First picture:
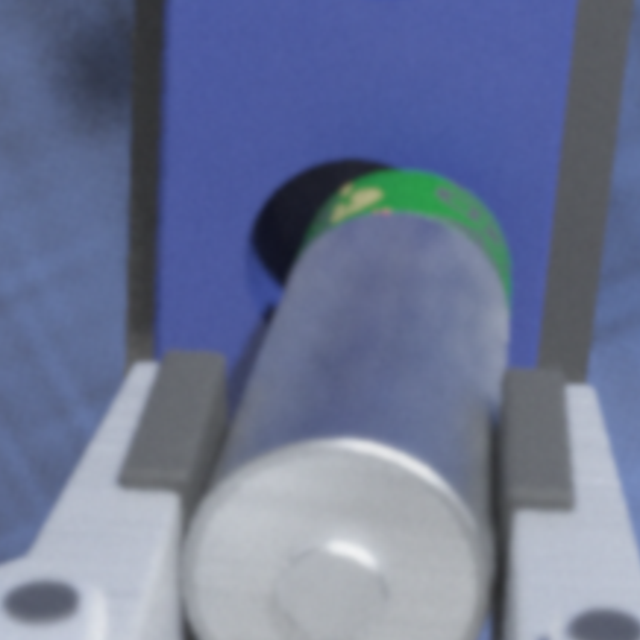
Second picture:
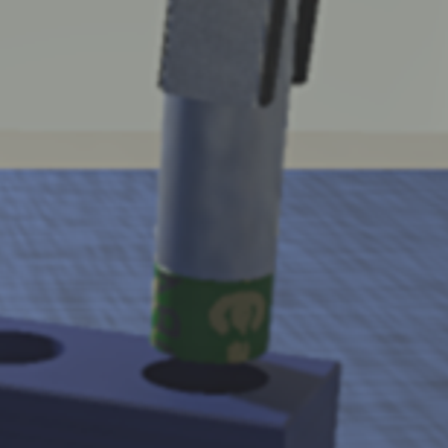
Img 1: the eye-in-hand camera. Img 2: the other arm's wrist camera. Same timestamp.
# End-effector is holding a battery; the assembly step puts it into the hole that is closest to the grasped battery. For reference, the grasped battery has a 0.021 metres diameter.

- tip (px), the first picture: (406, 271)
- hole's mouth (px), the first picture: (354, 266)
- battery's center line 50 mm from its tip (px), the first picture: (361, 469)
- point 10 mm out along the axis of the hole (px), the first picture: (348, 295)
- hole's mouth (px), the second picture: (205, 375)
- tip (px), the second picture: (209, 345)
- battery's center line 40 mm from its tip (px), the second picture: (225, 118)
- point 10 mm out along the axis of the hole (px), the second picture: (208, 319)
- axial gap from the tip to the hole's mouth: 3.8 mm
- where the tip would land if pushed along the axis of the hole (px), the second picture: (208, 366)
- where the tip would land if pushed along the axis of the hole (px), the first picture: (407, 260)
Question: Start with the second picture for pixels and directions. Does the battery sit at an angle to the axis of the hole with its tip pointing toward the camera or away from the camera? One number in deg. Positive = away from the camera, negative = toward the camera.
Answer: 2
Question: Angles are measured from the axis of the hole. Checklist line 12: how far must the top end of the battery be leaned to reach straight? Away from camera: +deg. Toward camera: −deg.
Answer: 2°
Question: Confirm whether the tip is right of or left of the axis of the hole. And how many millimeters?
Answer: right, 0.5 mm
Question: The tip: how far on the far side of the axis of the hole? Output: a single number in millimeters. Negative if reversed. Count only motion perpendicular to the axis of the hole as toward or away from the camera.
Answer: 5.4
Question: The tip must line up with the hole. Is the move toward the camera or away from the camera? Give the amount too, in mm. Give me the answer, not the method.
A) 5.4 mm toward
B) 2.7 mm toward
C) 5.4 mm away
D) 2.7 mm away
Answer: A
